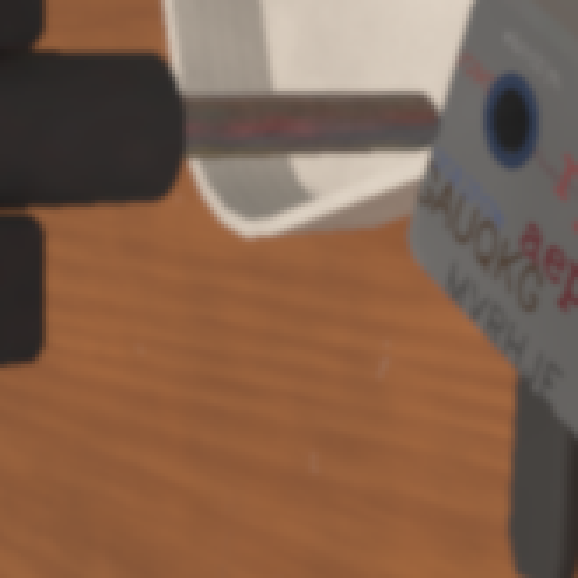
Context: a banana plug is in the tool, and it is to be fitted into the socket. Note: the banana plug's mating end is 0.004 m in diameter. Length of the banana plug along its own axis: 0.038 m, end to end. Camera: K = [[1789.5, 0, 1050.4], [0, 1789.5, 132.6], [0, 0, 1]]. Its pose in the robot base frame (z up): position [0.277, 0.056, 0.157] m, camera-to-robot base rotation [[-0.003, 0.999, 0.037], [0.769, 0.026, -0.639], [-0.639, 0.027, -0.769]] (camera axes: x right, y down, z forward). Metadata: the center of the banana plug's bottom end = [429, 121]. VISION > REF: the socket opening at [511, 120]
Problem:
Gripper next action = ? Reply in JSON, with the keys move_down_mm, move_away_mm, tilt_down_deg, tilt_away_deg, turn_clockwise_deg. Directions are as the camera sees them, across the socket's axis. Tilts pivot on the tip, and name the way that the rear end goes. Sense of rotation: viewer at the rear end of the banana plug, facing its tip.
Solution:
{"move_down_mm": 0.1, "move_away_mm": 0.0, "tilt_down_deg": 0, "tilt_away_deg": 0, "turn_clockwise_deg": 0}

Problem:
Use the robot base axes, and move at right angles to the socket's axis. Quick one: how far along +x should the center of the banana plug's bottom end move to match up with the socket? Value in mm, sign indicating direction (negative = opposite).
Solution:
0.1

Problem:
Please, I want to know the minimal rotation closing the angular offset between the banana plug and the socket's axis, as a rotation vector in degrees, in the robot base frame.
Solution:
[0, 0, 0]

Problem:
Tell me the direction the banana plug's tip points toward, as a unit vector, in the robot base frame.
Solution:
[0.00, 0.00, -1.00]

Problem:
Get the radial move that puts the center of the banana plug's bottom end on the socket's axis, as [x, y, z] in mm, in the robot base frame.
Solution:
[0.1, 0.0, 0.0]
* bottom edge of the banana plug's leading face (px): [429, 142]
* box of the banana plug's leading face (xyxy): [417, 100, 440, 141]
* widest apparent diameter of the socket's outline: 66 px
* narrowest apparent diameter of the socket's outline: 38 px
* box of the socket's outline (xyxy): [492, 87, 530, 153]
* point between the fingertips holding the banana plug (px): [4, 130]
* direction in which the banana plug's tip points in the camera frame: [0.64, -0.02, 0.77]
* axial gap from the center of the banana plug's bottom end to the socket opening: 6.3 mm
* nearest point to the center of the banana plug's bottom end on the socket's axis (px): [429, 122]
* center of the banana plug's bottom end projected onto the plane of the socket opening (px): [511, 119]
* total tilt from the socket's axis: 0.2 degrees
